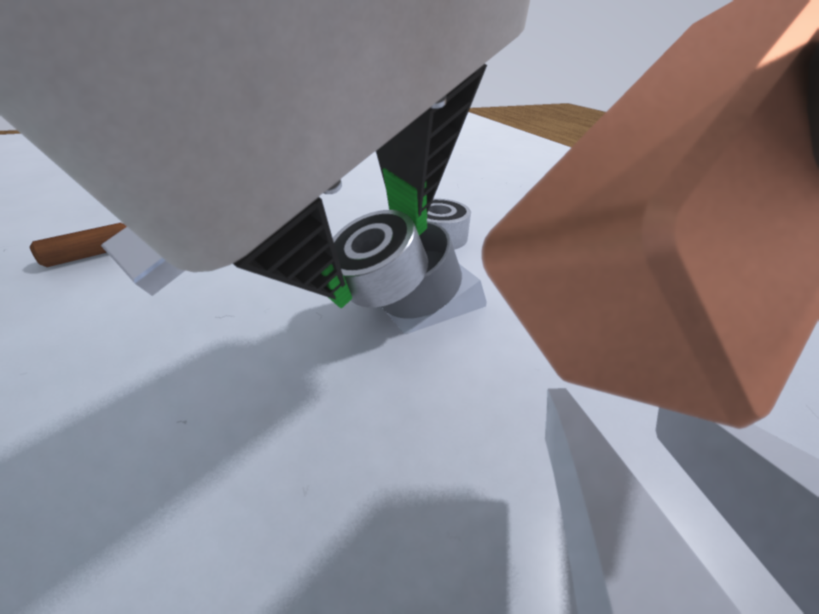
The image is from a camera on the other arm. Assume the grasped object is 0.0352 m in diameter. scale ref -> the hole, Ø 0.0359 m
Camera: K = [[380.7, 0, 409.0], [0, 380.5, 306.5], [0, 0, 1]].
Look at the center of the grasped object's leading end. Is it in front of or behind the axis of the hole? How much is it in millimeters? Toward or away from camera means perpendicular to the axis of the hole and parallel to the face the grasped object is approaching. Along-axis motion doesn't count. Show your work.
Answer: Leading end at (385, 272), hole at (404, 251)
Gap along the axis ≈ 0.2 mm
Pushed straight in, it lands at (385, 272)
Its miss has a component of 10.5 px toward the viewer
Scale that way ≈ 1.56 px/mm
Offset = 10.5 / 1.56 = 6.7 mm
=> In front, 6.7 mm
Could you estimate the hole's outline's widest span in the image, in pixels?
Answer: 89 px
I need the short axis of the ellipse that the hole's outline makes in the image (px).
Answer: 54 px
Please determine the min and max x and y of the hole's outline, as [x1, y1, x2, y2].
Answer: [363, 222, 447, 284]
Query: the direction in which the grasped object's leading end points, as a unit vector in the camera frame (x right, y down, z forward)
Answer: [0.32, 0.63, 0.71]
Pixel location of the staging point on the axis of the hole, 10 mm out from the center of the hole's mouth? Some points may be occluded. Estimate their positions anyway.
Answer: (395, 232)
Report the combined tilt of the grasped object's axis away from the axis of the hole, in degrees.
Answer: 0°
